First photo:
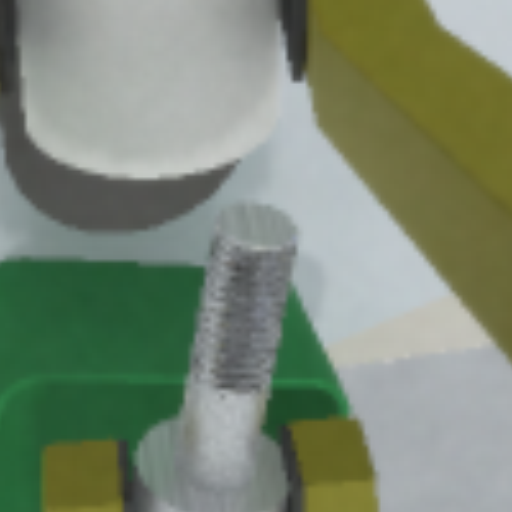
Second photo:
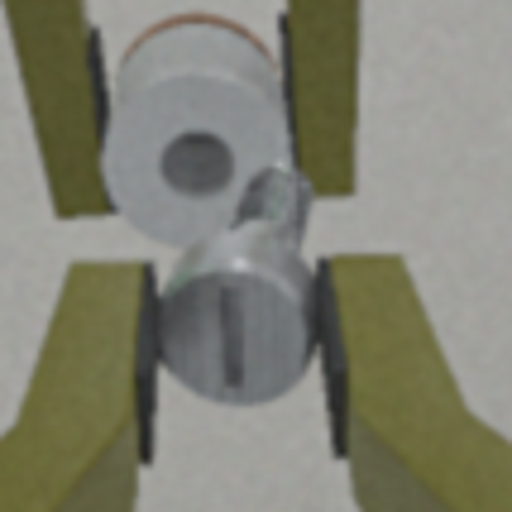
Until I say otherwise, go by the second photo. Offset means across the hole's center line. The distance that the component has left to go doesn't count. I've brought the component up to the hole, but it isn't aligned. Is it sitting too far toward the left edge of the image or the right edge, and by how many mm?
The right edge, 9.1 mm
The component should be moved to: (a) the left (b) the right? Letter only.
a
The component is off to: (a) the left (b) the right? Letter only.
b
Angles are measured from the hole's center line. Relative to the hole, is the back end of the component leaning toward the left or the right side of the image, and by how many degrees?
Toward the left side, 9 degrees
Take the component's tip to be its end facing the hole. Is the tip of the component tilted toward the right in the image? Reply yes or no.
yes
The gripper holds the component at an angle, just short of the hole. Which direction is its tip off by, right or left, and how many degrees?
Right, 9 degrees
